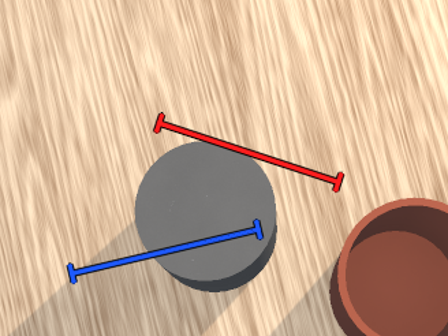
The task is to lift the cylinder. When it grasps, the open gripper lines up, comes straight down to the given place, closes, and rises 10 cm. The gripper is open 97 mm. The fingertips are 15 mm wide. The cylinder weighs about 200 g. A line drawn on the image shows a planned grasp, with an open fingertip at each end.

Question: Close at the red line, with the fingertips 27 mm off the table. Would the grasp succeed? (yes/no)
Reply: no
